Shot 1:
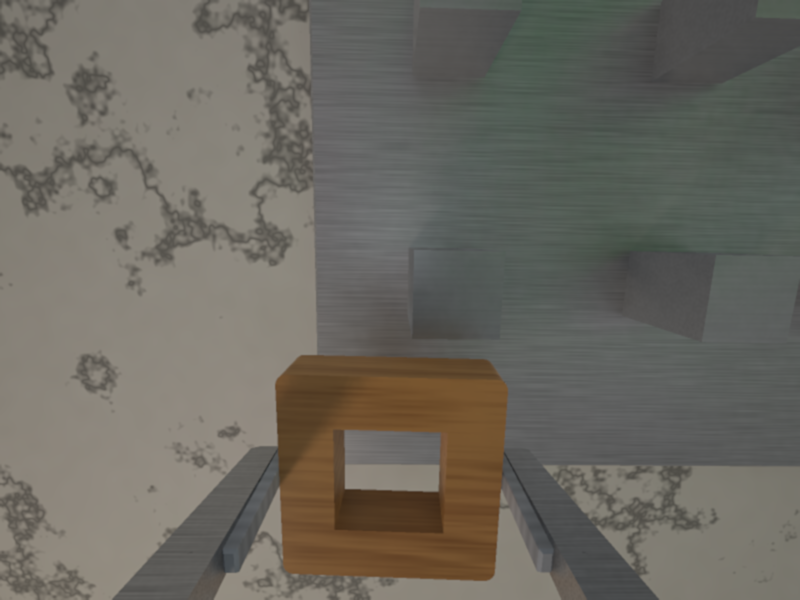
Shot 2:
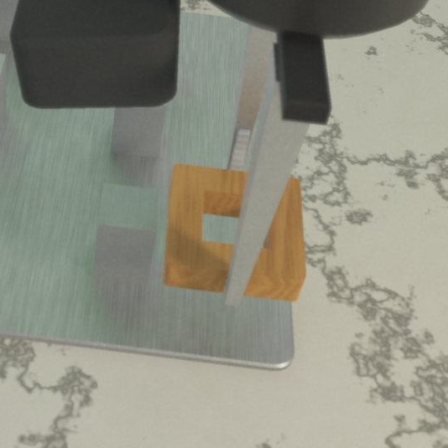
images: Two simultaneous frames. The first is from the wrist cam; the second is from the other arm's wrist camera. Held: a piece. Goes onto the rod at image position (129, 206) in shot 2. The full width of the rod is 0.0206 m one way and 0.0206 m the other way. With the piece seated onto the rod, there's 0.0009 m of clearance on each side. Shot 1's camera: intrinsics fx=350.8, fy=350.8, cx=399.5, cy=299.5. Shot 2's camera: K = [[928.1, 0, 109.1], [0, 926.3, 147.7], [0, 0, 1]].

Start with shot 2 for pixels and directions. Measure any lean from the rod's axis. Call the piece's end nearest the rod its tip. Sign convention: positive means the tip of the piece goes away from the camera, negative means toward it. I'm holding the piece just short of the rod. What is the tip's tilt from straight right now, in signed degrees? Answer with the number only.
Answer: 2.3

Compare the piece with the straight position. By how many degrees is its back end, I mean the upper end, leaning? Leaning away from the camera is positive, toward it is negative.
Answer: -2.3°

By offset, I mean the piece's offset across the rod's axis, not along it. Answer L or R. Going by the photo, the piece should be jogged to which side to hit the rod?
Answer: L

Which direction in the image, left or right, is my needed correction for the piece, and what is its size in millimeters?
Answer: Left, 36.7 mm

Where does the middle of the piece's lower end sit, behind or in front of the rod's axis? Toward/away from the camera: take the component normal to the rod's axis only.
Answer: in front
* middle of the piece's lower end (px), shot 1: x=392, y=447
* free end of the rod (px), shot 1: x=457, y=295
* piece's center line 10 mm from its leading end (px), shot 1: x=390, y=475
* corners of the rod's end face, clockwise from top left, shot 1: x=414, y=249, x=505, y=251, x=499, y=339, x=412, y=338
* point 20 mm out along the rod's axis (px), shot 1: x=478, y=313
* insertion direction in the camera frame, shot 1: [-0.02, -0.17, 0.99]
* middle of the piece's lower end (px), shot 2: x=230, y=241
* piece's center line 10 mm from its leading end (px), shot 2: x=235, y=222
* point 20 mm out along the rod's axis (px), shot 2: x=134, y=166
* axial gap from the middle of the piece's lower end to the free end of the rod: 4.1 mm
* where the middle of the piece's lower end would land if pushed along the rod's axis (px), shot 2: x=228, y=249
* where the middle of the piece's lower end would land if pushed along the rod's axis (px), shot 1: x=392, y=437

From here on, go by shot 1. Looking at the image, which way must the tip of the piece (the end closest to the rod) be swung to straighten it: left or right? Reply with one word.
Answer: left

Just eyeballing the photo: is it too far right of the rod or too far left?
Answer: It's too far left.

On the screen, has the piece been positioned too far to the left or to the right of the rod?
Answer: It has been positioned too far to the left.
